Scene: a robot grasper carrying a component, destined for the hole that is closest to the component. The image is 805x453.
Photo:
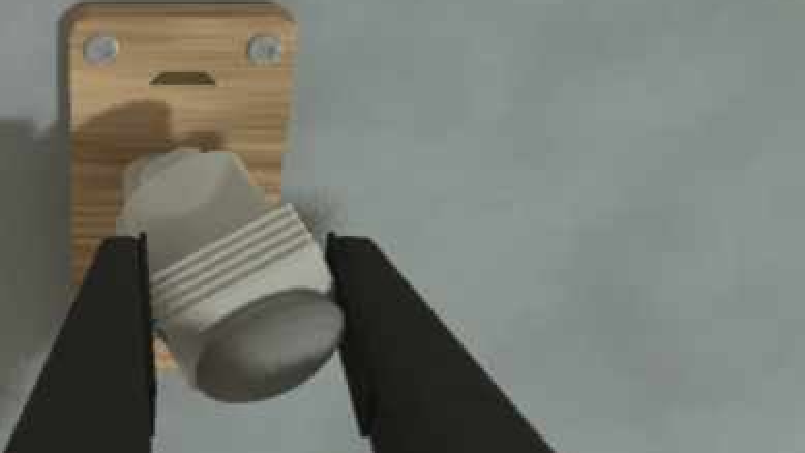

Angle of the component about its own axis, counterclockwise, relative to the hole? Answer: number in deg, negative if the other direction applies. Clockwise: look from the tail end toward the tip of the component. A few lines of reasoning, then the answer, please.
Across its tip, its midline runs from [137, 175] to [193, 145]
Matched to the hole, that would run from [134, 164] to [195, 155]
So it's rolled about 25° counterclockwise
=> 25

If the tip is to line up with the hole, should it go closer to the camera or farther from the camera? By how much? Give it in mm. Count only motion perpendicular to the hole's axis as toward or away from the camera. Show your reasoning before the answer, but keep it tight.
Tip at [165, 160], hole at [182, 79]
Gap along the axis ≈ 21.9 mm
Pushed straight in, it lands at [158, 89]
Its miss has a component of 6.7 px farther from the camera
Scale that way ≈ 5.01 px/mm
Offset = 6.7 / 5.01 = 1.3 mm
=> Closer, 1.3 mm

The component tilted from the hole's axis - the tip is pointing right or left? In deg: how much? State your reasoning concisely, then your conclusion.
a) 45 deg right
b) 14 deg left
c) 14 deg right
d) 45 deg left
Tip at [165, 160]
30 mm back along its center line: [230, 277]
If it were straight, that would be at [178, 282]
The difference has a component of 52.3 px right
At about 7.32 px/mm, that's 52.3 / 7.32 = 7.1 mm
Its tail end leans asin(7.1 / 30) = 14° that way, so its tip points left
=> b
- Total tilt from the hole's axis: 14 deg
